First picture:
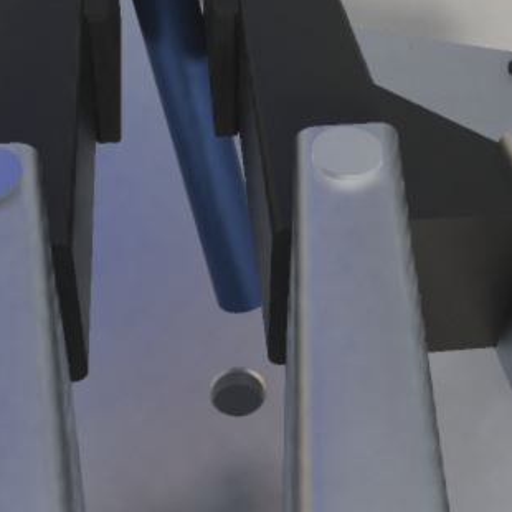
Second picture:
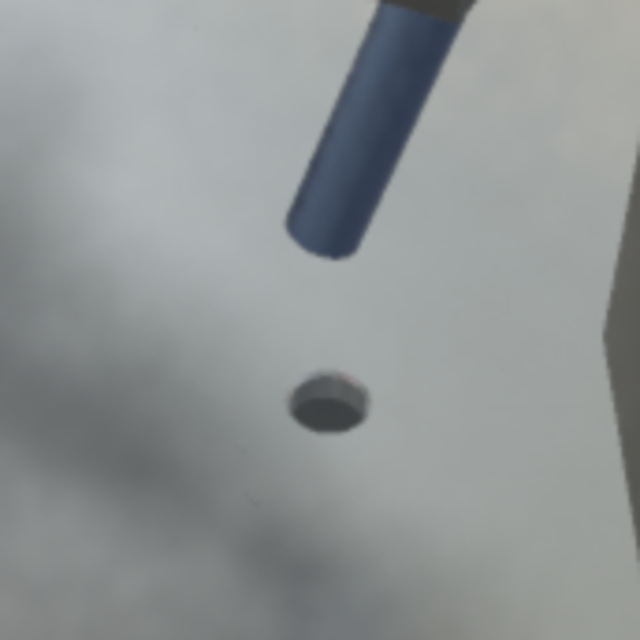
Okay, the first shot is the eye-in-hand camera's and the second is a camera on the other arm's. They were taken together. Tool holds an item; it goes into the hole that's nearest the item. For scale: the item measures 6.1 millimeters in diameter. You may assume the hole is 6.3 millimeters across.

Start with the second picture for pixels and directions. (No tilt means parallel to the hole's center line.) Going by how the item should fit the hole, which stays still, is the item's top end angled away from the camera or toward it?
The top end is angled 5 degrees away from the camera.

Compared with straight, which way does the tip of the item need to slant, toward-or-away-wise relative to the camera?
Away from the camera

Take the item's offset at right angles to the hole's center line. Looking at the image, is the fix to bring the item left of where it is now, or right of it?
The fix is to bring it right.

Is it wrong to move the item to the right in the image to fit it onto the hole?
No

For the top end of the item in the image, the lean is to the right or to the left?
right

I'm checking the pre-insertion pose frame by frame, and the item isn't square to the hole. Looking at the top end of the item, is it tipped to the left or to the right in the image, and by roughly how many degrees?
To the right, about 16°
